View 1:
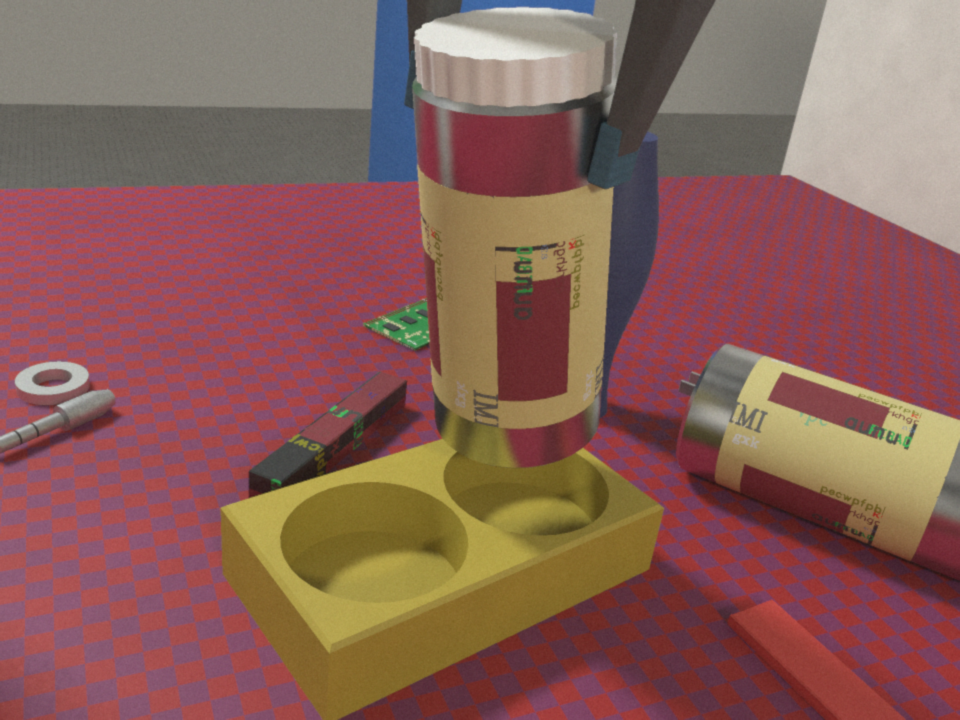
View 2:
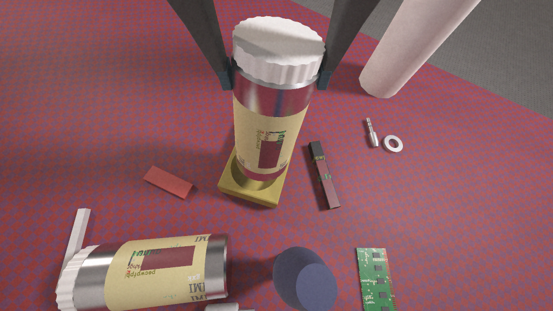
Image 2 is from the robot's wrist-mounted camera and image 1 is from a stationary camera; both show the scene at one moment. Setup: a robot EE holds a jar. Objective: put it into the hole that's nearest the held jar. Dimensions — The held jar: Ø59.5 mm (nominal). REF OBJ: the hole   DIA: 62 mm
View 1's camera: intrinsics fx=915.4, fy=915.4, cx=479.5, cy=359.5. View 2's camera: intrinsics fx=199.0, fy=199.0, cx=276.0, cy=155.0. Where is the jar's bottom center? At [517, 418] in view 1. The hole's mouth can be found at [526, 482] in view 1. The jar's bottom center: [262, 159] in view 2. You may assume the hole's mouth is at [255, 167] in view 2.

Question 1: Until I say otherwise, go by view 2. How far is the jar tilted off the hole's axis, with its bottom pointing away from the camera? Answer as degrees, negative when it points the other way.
-9.5
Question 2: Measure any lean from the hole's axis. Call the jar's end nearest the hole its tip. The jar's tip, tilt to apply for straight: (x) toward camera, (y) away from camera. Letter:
y
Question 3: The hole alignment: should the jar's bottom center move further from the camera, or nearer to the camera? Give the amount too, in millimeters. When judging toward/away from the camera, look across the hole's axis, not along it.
Nearer, 1 mm
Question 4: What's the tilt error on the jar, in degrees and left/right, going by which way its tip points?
2.3° left
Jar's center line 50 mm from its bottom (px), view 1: [516, 298]
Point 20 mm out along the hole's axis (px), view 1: [533, 436]
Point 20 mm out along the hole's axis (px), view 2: [255, 161]
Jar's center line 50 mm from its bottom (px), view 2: [266, 131]
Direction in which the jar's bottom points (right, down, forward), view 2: [-0.14, 0.55, 0.82]
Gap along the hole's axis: 25 mm
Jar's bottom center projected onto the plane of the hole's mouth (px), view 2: [261, 166]
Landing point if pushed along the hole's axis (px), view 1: [508, 474]
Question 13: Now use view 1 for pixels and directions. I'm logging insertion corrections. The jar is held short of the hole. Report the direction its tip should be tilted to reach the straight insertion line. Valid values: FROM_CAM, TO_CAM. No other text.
TO_CAM
